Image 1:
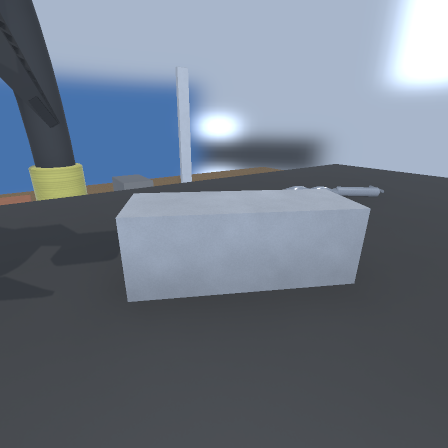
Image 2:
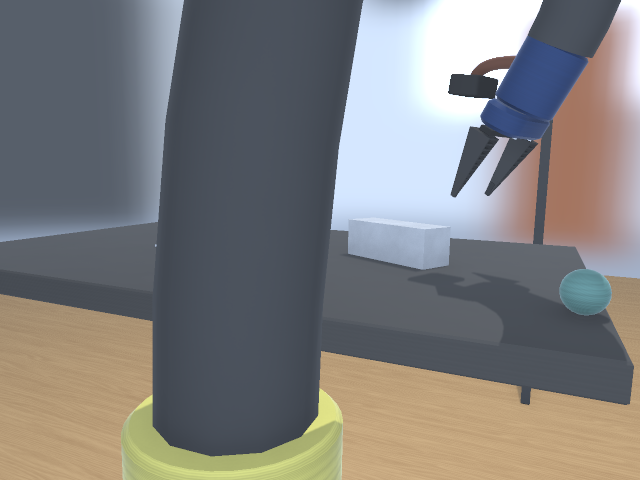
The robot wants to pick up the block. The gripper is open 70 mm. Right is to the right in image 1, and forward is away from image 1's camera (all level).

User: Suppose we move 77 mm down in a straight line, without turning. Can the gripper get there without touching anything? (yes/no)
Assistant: yes
